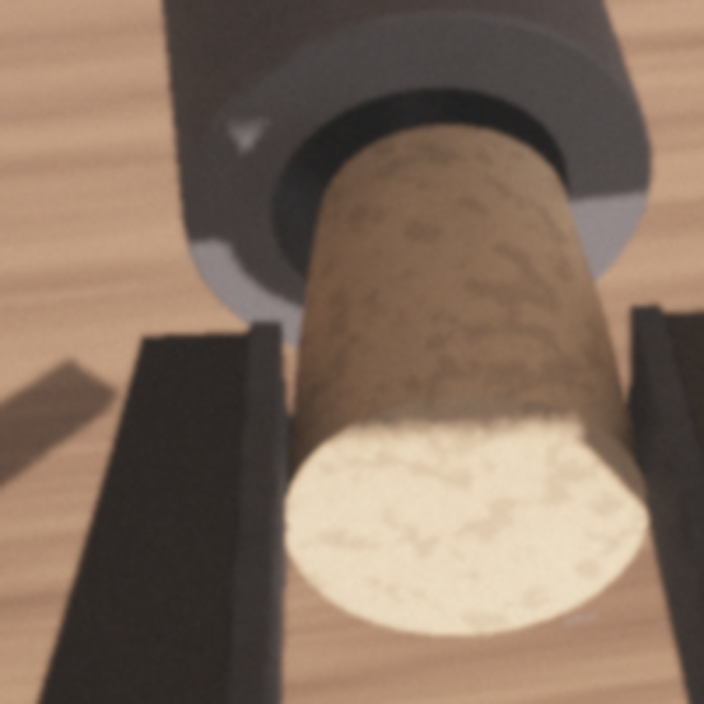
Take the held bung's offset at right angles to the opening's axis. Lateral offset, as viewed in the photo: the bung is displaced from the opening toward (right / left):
Right

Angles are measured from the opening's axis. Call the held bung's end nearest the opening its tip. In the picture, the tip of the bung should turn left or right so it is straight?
left

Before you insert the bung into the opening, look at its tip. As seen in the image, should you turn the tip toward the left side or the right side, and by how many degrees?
The left side, 6 degrees

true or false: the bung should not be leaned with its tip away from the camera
true

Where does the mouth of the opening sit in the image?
x=420, y=203

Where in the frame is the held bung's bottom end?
x=443, y=223

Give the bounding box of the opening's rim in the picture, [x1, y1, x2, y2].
[271, 87, 568, 308]

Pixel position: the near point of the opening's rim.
x=395, y=92

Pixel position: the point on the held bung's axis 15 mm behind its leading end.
x=455, y=370

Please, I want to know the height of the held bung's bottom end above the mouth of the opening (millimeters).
2.4

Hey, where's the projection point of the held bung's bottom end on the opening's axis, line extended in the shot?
x=425, y=225

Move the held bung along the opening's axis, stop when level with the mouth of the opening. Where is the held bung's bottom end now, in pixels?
x=438, y=201

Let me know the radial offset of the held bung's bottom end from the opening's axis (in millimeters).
1.3
